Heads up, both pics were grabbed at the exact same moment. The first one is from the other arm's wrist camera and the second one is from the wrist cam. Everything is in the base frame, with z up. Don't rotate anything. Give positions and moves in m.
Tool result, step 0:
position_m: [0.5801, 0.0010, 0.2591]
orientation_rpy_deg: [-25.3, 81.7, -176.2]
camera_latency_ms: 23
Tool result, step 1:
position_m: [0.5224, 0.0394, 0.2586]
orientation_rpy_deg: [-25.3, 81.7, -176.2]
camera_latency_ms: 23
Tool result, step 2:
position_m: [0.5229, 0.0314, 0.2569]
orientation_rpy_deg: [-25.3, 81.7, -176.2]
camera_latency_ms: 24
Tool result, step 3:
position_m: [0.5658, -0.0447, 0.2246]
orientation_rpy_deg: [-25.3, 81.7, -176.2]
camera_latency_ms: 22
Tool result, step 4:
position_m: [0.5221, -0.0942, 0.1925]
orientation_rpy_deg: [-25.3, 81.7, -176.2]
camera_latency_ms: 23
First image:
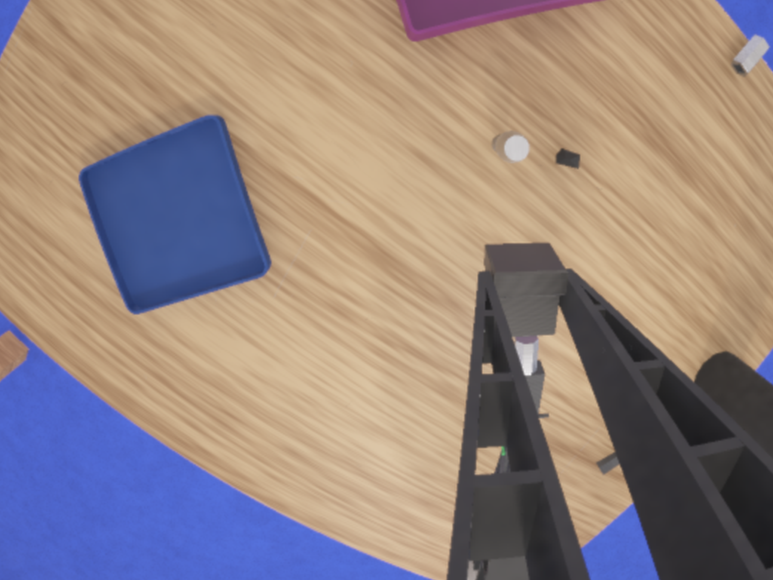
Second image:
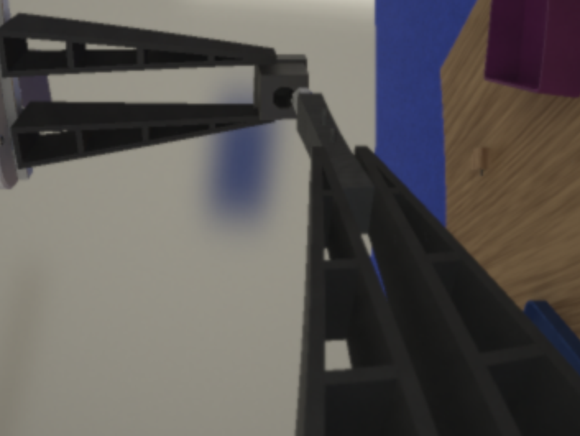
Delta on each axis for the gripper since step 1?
[-0.0003, -0.1336, -0.0661]
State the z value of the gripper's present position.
0.1925 m
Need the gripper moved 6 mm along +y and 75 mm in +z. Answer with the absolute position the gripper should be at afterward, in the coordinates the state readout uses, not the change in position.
[0.5221, -0.0882, 0.2675]
